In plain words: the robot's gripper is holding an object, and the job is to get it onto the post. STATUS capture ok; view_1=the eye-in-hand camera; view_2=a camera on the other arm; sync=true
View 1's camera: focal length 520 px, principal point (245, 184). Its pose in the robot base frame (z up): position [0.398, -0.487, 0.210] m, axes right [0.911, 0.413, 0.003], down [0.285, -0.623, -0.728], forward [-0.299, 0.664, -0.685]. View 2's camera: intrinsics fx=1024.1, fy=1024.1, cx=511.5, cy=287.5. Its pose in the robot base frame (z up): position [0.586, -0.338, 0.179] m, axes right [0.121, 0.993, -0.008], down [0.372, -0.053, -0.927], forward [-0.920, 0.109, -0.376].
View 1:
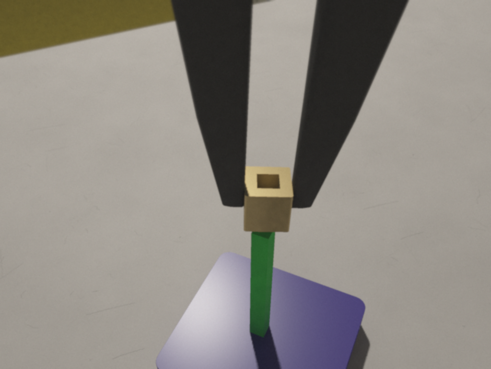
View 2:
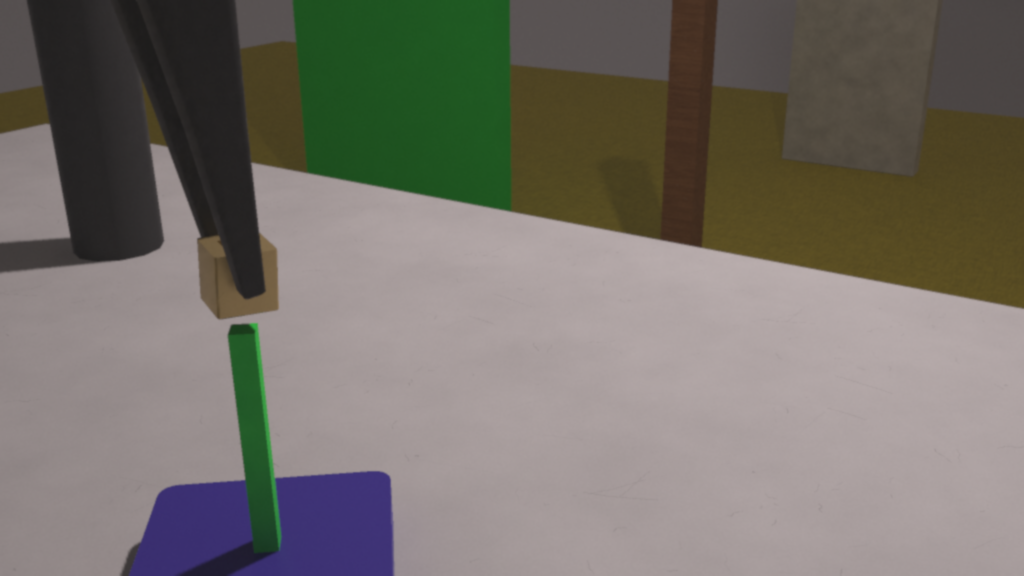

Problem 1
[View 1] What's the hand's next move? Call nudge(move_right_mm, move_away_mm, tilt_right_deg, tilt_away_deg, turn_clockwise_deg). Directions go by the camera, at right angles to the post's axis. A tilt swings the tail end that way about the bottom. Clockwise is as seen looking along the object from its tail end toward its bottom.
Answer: nudge(-0.5, 0.2, -1, -3, 24)
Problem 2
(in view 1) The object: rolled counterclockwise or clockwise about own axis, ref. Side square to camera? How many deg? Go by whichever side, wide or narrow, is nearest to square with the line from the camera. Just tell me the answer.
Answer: counterclockwise, 5 degrees
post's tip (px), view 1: (263, 229)
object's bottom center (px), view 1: (265, 216)
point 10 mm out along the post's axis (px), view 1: (264, 209)
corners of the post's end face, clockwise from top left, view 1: (258, 220), (275, 226), (268, 239), (251, 233)
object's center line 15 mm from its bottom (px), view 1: (268, 181)
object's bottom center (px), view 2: (239, 304)
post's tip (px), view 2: (242, 328)
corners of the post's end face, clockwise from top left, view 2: (230, 324), (257, 322), (254, 333), (227, 335)
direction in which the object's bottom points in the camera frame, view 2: [-0.06, 0.93, 0.37]
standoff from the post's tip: 6.7 mm
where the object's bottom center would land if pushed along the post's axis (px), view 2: (242, 329)
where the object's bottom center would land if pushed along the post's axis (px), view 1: (265, 230)
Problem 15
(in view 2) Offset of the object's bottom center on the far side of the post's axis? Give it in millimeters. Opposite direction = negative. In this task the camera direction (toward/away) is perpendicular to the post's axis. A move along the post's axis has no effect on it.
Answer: -0.6
